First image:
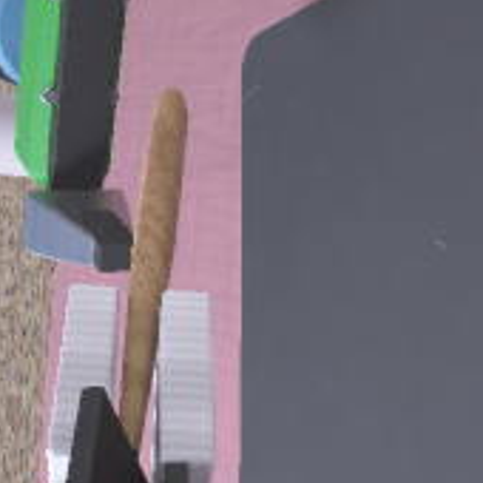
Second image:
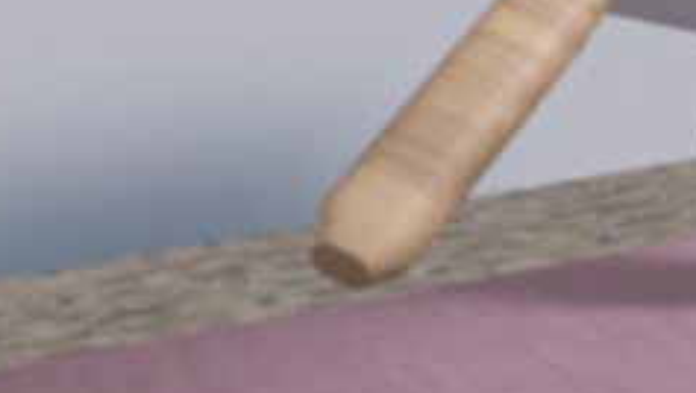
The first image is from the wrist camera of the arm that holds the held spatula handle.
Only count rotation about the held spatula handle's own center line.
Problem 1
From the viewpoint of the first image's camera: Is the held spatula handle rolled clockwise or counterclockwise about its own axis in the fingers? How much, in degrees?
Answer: 16° counterclockwise
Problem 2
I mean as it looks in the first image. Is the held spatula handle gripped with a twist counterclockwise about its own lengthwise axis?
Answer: yes
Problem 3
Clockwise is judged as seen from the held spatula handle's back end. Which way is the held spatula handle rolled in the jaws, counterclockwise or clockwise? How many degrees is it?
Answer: 16° counterclockwise
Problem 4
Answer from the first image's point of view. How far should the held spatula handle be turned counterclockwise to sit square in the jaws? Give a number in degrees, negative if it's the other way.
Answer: -16
